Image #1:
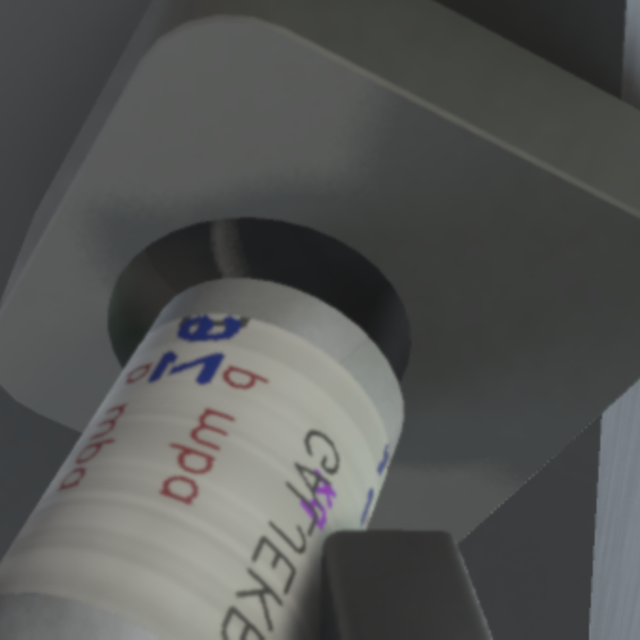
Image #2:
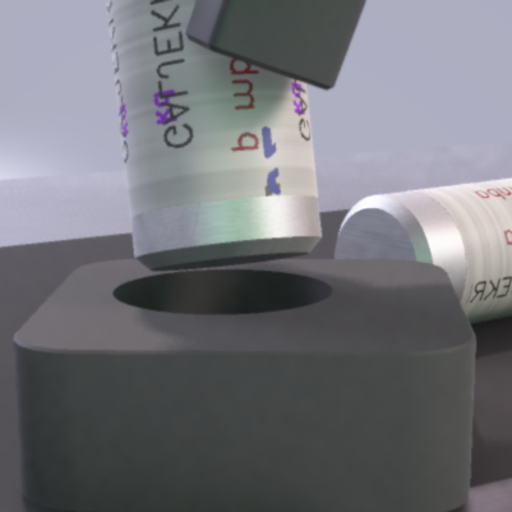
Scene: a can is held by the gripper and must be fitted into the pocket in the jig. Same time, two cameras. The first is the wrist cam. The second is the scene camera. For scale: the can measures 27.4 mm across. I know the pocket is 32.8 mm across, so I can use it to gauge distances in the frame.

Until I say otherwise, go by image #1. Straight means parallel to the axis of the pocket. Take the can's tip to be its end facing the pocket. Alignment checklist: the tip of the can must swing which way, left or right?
left
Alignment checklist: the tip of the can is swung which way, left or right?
right
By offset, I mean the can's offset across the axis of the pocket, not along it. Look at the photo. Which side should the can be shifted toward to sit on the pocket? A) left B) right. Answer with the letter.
A
